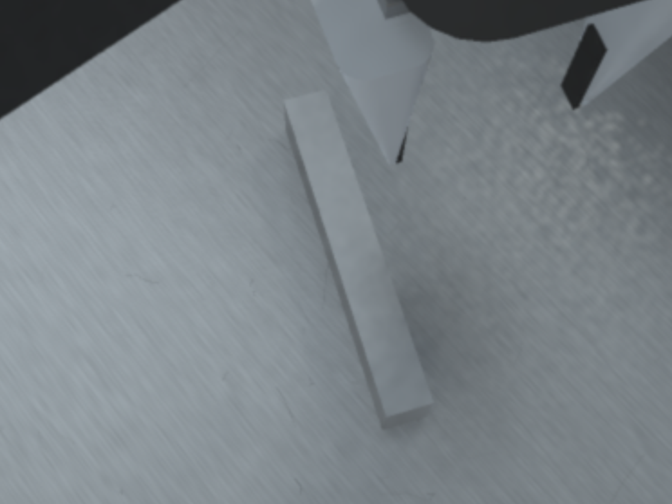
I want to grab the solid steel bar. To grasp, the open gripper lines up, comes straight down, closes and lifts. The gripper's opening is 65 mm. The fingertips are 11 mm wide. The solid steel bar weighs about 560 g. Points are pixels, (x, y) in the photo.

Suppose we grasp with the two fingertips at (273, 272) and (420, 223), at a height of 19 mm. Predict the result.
It's held firmly, and lifts cleanly.
